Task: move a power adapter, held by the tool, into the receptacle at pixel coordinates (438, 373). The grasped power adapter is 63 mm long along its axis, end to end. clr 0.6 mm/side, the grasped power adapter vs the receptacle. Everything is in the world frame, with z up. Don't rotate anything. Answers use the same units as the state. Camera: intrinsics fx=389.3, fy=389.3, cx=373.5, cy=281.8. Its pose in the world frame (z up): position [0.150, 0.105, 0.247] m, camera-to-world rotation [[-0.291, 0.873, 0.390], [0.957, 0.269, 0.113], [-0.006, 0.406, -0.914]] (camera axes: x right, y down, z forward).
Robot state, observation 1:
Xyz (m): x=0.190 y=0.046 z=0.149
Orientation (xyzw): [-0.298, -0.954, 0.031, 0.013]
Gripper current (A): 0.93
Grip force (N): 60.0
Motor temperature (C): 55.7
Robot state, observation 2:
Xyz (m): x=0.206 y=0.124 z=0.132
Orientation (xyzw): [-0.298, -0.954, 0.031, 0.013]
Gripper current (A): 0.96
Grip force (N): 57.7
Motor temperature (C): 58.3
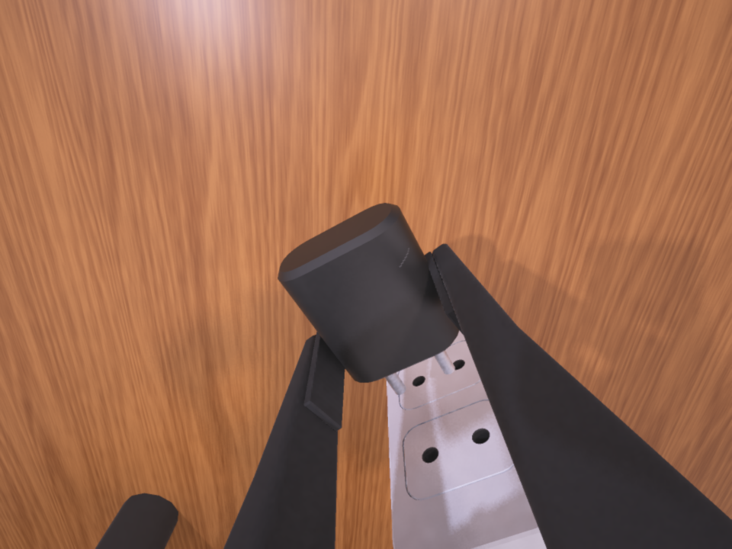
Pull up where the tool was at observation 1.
x=0.190 y=0.046 z=0.149
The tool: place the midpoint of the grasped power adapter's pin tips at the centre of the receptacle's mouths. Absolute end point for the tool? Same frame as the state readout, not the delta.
x=0.221 y=0.139 z=0.103
